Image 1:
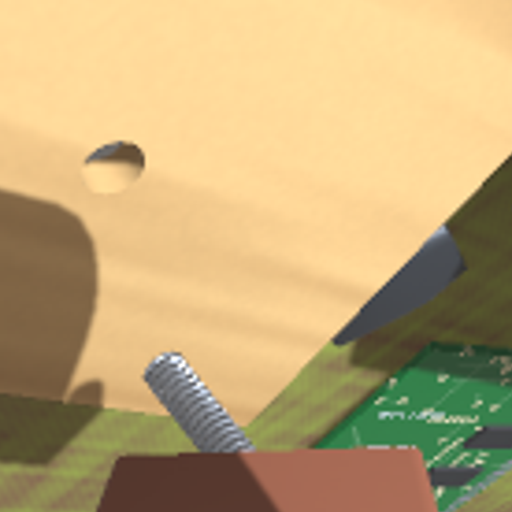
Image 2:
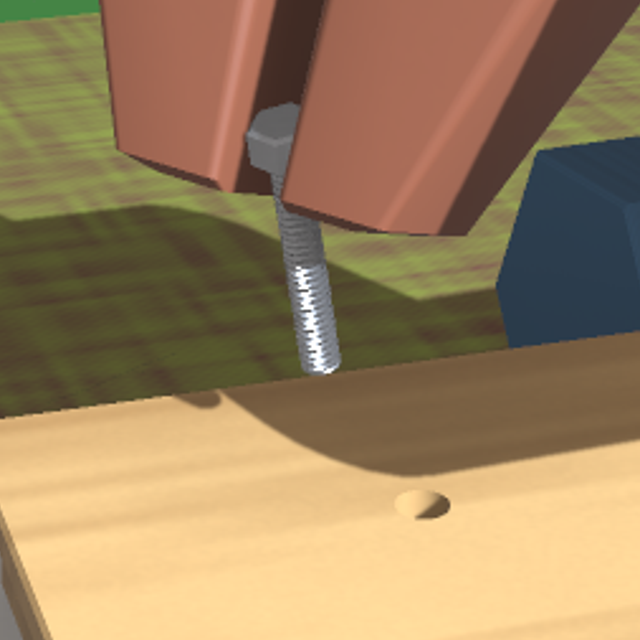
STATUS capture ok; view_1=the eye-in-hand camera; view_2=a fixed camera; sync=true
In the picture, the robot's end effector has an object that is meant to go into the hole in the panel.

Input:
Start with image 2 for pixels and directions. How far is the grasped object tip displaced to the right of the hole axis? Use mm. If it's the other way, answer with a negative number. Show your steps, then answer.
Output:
Tip at (321, 363), hole at (422, 504)
Gap along the axis ≈ 8.4 mm
Pushed straight in, it lands at (319, 463)
Its miss has a component of 104.2 px to the left
Scale that way ≈ 13.67 px/mm
Offset = 104.2 / 13.67 = 7.6 mm
=> -7.6
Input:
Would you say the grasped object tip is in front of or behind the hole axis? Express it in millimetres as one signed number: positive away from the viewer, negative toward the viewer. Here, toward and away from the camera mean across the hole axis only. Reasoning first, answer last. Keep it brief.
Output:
Image 2: tip at (321, 363), hole at (422, 504)
Image 1: tip at (161, 366), hole at (113, 168)
Let g be the gap along the axis, d the offset away from image 2's camera, and s the offset to the right in image 2
s ≈ -7.6 mm
In image 2 it looks 9.9 mm out along the axis: 0.85 g + 0.52 d + 0.01 s = 9.9
In image 1 it looks -3.1 mm across the axis (right is positive): -0.96 d - 0.27 s = -3.1
Solving: g = 8.5 mm, d = 5.4 mm
=> 5.4
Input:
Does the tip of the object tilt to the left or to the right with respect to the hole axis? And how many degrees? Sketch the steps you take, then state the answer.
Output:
Tip at (321, 363)
20 mm back along its center line: (284, 132)
If it were straight, that would be at (325, 109)
The difference has a component of 39.2 px to the left
At about 14.47 px/mm, that's 39.2 / 14.47 = 2.7 mm
Its rear end leans asin(2.7 / 20) = 8° that way, so its tip points to the right
=> 8° right
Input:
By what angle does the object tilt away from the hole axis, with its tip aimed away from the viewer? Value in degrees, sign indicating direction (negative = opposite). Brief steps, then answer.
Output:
If it were straight, the object would be seen about 62° from end-on
It's seen about 53° from end-on
Its rear end leans 62 - 53 = 9° toward the viewer, so its tip points away from the viewer
=> 9
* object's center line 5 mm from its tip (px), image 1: (205, 422)
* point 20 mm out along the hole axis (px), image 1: (246, 426)
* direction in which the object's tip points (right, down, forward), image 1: [-0.61, -0.73, 0.31]
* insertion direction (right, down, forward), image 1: [-0.44, -0.80, 0.41]
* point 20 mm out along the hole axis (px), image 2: (431, 255)
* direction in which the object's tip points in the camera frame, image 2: [0.13, 0.81, 0.57]
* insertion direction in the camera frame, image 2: [-0.01, 0.89, 0.45]
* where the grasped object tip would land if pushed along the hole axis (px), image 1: (114, 271)
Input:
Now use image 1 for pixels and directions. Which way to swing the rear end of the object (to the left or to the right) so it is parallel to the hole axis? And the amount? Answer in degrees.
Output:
11° left
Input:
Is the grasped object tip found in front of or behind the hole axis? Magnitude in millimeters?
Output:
8.9 mm behind
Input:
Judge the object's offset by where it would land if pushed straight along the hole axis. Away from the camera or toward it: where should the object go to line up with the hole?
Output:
Toward it
